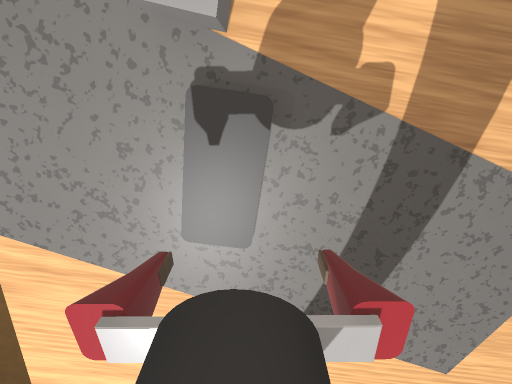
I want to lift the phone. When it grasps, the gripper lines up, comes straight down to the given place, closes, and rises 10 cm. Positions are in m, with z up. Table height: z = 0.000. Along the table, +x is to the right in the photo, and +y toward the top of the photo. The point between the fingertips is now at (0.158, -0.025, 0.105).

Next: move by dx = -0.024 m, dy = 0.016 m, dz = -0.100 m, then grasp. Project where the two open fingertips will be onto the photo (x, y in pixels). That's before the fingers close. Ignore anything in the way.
(176, 177) and (271, 176)

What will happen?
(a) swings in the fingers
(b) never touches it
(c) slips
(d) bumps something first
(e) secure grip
e
